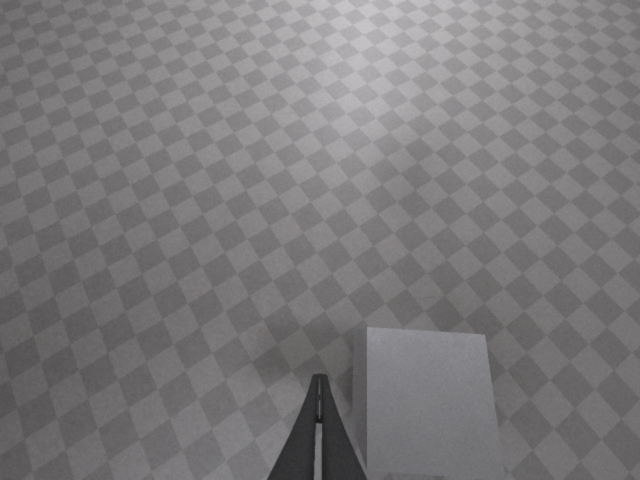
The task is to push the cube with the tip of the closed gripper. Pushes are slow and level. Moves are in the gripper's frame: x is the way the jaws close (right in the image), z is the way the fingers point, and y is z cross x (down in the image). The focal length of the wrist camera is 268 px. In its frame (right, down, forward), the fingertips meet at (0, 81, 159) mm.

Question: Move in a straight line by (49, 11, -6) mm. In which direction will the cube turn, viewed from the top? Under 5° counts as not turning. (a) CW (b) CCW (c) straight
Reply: b

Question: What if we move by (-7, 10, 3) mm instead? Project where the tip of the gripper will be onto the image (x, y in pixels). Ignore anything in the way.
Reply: (308, 387)
